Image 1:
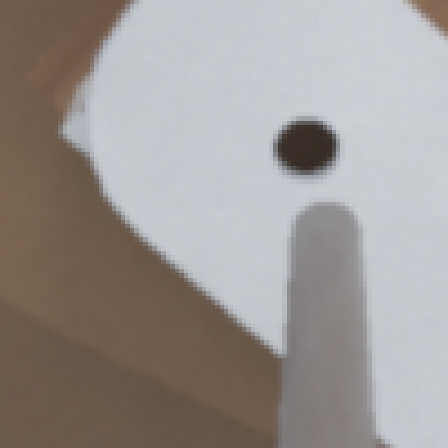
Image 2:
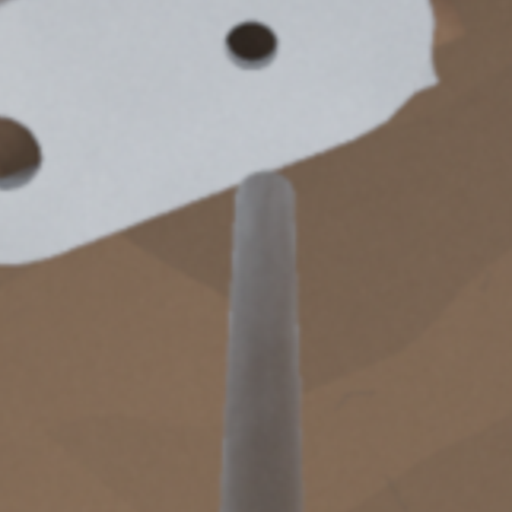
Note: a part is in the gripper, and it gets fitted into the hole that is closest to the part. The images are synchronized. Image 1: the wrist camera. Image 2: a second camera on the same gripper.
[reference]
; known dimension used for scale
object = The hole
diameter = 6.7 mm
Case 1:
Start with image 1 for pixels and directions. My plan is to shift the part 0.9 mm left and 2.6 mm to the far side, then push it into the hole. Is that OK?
Not yet. Tilt the part's tail end 2.0° right, pivoting on its leading end. Then make that move, and guide it straight in.
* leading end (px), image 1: (326, 234)
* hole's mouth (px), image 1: (306, 150)
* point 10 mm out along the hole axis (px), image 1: (309, 182)
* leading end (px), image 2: (265, 195)
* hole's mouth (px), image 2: (251, 46)
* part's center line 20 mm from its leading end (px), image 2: (263, 319)
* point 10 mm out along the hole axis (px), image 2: (248, 83)
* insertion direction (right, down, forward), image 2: [0.00, -0.55, 0.84]
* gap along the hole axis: 31.1 mm
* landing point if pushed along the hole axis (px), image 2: (270, 58)
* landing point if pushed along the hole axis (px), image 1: (313, 123)
